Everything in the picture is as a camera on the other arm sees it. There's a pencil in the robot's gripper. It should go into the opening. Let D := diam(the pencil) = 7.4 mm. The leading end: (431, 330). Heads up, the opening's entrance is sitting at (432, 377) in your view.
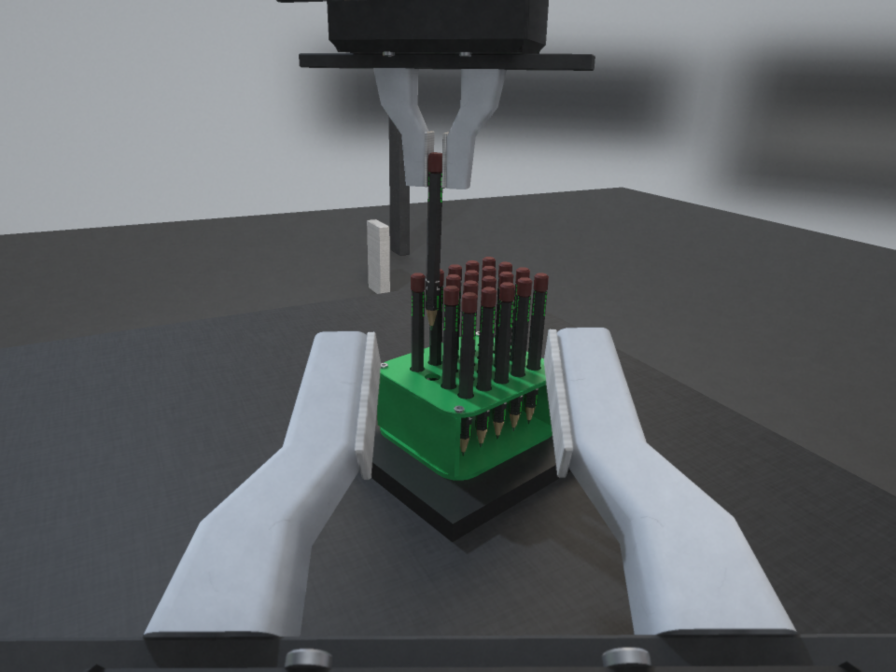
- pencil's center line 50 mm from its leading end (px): (434, 235)
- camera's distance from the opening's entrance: 32.8 cm
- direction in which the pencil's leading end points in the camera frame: [-0.04, 0.91, 0.40]
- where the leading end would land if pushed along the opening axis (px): (430, 373)
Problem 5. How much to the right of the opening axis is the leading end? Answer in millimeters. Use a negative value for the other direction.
-1.1
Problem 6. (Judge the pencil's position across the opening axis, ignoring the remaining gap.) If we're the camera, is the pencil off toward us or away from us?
away from us
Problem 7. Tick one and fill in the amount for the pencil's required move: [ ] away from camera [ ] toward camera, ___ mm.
Toward camera, 4.7 mm
